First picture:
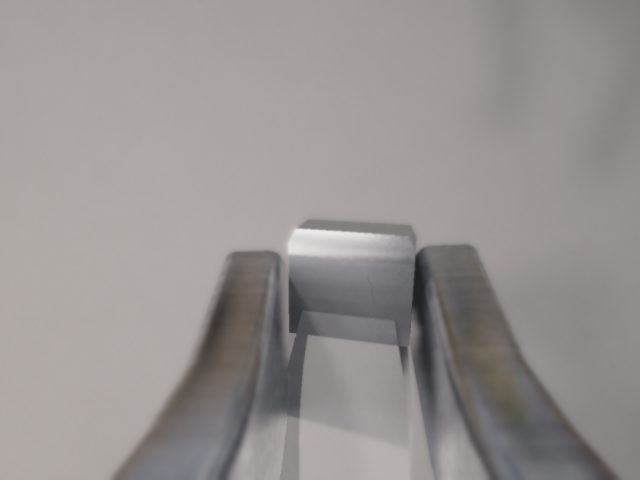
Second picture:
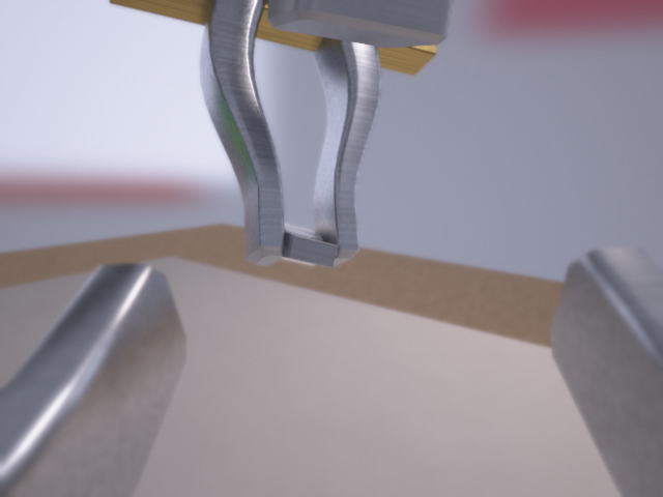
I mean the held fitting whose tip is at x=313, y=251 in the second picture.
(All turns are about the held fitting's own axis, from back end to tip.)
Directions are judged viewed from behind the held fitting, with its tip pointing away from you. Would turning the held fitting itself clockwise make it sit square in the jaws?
yes

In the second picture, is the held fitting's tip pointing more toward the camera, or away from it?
toward

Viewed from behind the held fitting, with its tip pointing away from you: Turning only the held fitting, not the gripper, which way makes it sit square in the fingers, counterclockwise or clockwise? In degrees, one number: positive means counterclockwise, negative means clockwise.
-10
